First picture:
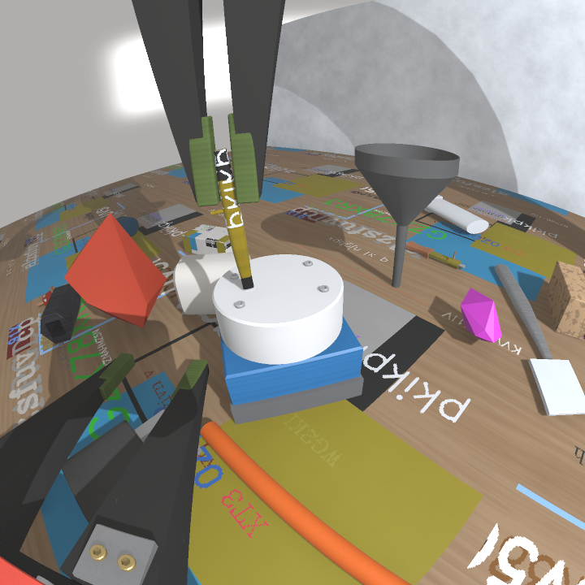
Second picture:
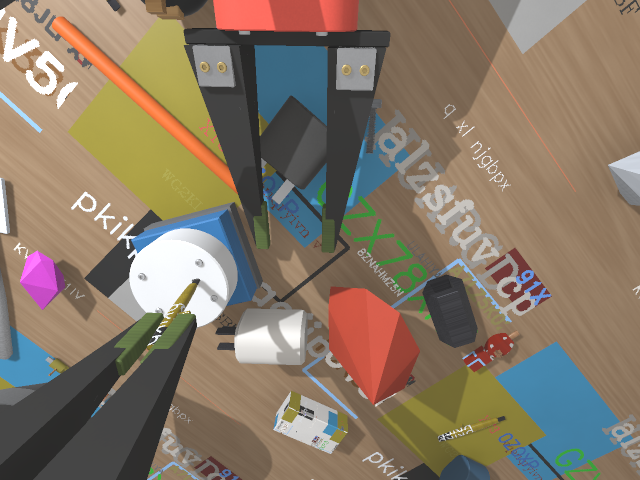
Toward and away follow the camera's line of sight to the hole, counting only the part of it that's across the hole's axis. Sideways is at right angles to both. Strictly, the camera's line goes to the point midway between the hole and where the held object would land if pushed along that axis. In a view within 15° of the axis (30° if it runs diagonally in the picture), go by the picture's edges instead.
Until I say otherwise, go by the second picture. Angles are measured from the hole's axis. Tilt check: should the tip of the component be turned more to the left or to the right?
right
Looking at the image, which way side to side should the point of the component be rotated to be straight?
Right
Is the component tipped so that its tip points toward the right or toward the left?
Its tip points toward the left.
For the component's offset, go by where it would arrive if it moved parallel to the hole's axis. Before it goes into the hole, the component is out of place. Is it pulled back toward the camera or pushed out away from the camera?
Pulled back
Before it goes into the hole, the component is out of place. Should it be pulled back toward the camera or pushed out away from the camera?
Pushed out
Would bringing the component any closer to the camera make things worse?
Yes
